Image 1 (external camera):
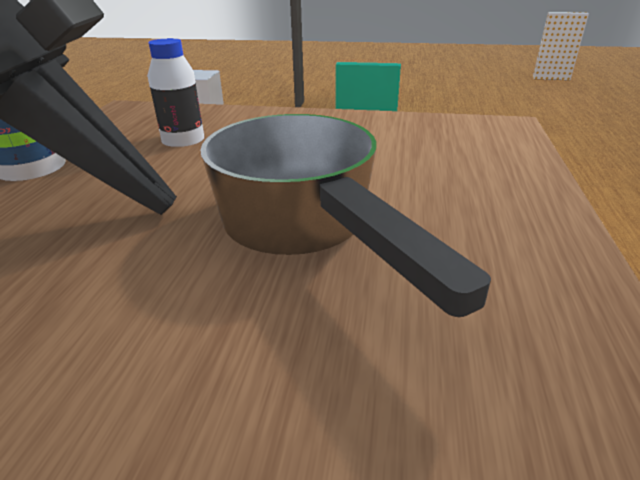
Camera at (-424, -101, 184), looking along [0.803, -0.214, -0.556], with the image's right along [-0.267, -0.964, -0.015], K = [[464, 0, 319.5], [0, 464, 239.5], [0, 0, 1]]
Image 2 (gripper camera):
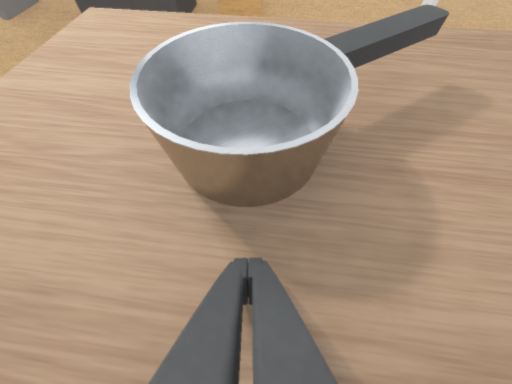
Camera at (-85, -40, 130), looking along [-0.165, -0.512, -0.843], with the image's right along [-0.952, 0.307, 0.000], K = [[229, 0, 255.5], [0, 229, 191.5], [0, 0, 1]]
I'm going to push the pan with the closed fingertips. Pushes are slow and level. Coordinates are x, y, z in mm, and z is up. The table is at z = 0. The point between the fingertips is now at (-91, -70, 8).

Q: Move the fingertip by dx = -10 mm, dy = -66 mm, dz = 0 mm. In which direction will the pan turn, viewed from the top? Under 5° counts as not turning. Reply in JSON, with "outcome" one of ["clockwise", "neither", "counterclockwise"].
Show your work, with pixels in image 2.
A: The push goes from (248, 269) to (234, 169).
In image 2, it goes mostly up.
The center of mass is at (257, 117). Projected to the push's height, it's at (257, 133).
The push's line passes left of the center of mass.
Pushing up, left of the center of mass, turns it clockwise.
Answer: {"outcome": "clockwise"}
